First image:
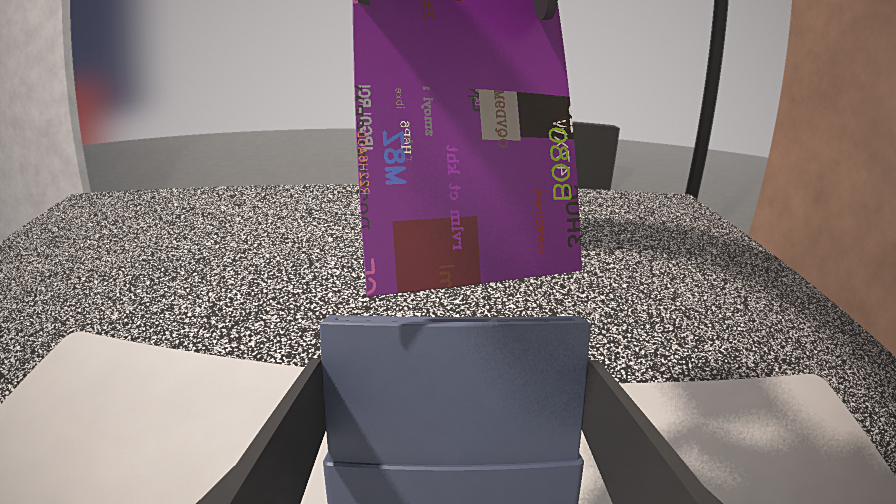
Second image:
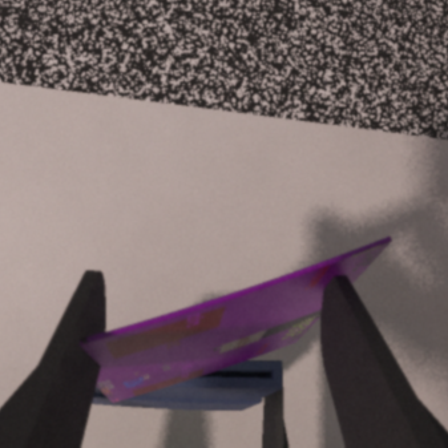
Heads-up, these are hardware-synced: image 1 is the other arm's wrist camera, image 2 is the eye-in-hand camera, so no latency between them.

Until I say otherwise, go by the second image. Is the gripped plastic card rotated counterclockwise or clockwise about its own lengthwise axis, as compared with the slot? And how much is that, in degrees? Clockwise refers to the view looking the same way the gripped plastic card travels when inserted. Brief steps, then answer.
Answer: Across its tip, its midline runs from [117, 399] to [290, 343]
Matched to the slot, that would run from [113, 368] to [296, 373]
So it's rolled about 20° counterclockwise
Answer: counterclockwise, 20°

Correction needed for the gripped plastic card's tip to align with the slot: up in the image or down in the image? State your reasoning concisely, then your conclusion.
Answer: Tip at [205, 372], slot at [179, 372]
Gap along the axis ≈ 8.9 mm
Pushed straight in, it lands at [201, 376]
Its miss has a component of 4.3 px down in the image
Scale that way ≈ 3.31 px/mm
Offset = 4.3 / 3.31 = 1.3 mm
Answer: up

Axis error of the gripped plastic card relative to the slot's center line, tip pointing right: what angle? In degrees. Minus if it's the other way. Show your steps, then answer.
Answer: Tip at [205, 372]
50 mm back along its center line: [218, 339]
If it were straight, that would be at [235, 340]
The difference has a component of 17.7 px left
At about 4.87 px/mm, that's 17.7 / 4.87 = 3.6 mm
Its back end leans asin(3.6 / 50) = 4° that way, so its tip points right
Answer: 4

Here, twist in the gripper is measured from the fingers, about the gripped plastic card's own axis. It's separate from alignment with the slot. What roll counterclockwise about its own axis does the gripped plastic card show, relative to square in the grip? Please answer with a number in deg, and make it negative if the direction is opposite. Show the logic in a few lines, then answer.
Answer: Across its tip, its midline runs from [117, 399] to [290, 343]
Square in the fingers, that would run from [113, 368] to [296, 373]
So it's rolled about 20° counterclockwise
Answer: 20

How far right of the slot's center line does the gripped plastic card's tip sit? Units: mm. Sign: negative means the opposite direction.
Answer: 6.5

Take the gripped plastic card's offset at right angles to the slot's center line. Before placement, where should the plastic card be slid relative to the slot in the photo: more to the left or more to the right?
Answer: It should be slid more to the left.

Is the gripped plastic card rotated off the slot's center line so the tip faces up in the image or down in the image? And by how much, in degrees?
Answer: 0°

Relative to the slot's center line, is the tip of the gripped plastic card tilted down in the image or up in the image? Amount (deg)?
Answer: 0°

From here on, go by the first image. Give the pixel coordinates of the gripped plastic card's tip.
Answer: [485, 283]

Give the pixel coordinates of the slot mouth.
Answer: [455, 320]

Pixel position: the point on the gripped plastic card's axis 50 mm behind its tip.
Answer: [470, 66]

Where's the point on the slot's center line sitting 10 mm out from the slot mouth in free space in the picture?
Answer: [456, 277]

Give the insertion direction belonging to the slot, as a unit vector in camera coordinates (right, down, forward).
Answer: [-0.01, 1.00, 0.07]

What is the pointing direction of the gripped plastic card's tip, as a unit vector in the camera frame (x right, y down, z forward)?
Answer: [0.06, 1.00, 0.07]

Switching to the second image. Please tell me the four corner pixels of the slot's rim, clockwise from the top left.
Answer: [86, 362], [270, 371], [270, 377], [86, 369]

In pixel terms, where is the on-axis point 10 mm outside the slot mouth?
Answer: [182, 367]

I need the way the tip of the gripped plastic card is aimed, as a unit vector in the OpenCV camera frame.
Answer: [-0.03, 0.53, 0.85]

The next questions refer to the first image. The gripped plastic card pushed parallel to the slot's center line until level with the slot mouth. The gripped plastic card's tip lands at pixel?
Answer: [484, 321]
